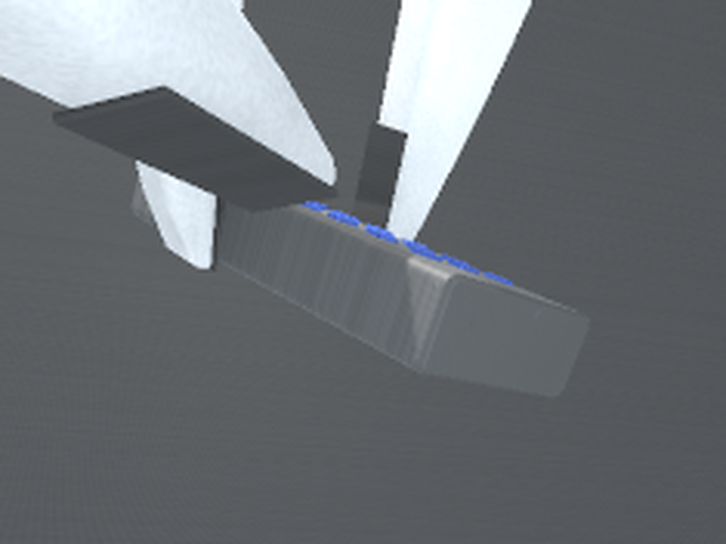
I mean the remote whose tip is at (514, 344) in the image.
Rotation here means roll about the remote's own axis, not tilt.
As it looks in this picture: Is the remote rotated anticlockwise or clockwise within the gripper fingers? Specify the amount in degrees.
clockwise, 9°

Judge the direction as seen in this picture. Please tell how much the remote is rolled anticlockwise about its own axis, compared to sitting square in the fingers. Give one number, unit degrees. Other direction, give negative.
-9

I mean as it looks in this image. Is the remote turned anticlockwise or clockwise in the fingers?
clockwise

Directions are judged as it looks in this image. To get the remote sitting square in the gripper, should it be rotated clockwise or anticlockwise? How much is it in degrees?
anticlockwise, 9°

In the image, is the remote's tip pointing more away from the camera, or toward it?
toward
